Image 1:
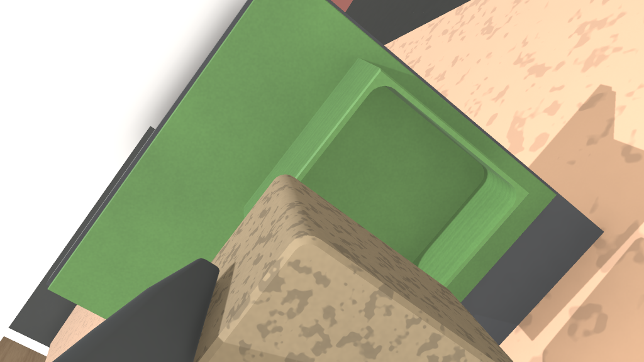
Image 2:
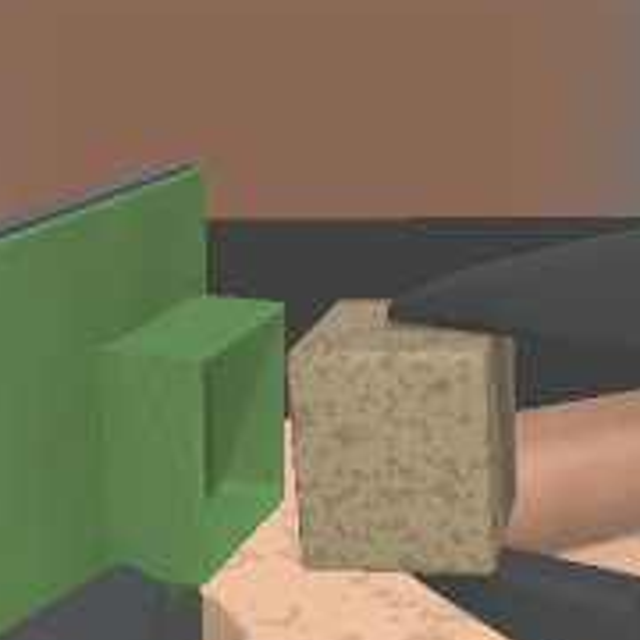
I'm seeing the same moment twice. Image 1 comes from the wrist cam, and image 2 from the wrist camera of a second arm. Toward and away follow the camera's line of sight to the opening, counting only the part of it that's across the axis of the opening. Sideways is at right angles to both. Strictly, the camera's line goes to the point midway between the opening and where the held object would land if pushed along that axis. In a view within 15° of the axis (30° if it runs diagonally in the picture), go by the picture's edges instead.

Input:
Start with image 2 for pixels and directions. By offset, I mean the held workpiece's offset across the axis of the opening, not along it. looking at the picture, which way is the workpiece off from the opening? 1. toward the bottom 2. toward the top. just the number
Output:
2
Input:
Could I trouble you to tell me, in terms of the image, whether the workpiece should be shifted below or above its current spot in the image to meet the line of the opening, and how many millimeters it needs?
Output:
Below, 3.7 mm
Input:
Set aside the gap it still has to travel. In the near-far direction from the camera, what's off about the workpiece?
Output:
It's too near the camera.
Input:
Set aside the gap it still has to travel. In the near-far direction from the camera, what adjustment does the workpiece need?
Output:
Move it farther from the camera.
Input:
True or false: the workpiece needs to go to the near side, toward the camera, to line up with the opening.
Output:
False
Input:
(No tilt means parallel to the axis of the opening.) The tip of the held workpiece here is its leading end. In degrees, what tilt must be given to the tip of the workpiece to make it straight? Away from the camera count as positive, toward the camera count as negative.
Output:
+3°
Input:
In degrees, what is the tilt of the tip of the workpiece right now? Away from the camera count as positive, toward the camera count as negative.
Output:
-3°
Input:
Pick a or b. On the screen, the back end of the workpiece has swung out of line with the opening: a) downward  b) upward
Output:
b
